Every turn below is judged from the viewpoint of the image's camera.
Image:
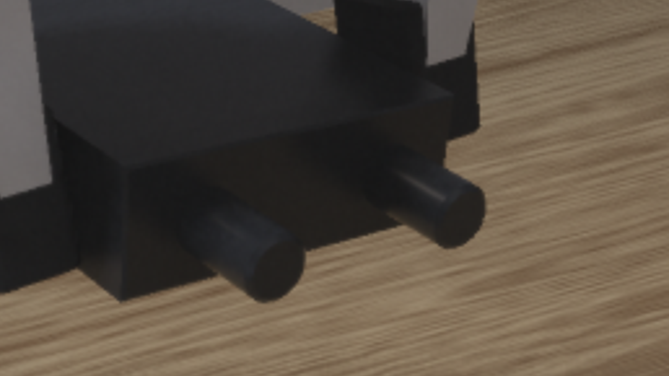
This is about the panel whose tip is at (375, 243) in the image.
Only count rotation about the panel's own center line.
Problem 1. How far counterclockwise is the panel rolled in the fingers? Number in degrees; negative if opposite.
-5.9

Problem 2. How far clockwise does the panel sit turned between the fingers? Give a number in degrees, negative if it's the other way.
5.9
